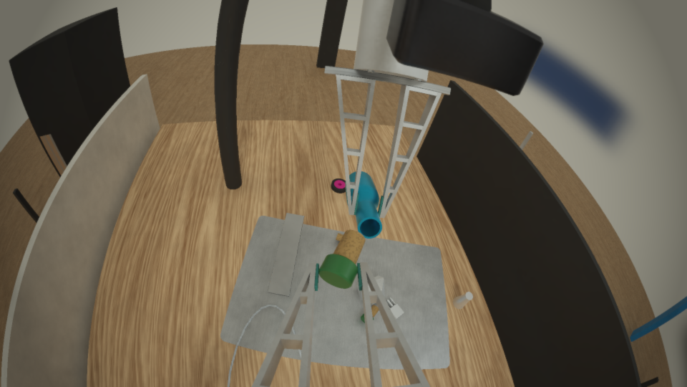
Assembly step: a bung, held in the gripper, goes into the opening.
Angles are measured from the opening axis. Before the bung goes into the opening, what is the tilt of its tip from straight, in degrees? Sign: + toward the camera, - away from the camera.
+21°
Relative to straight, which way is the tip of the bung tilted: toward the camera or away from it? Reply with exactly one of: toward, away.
toward
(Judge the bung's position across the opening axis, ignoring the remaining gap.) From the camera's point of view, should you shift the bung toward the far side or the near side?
The far side
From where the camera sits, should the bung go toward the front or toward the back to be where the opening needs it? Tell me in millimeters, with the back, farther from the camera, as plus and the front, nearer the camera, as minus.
+12.7 mm
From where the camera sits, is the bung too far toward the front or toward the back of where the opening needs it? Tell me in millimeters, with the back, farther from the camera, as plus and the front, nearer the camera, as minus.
-12.7 mm
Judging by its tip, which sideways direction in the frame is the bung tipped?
Right
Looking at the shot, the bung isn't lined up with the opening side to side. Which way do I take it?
Right
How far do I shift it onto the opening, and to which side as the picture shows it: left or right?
12.2 mm to the right
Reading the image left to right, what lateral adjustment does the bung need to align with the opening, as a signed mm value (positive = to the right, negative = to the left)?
+12.2 mm
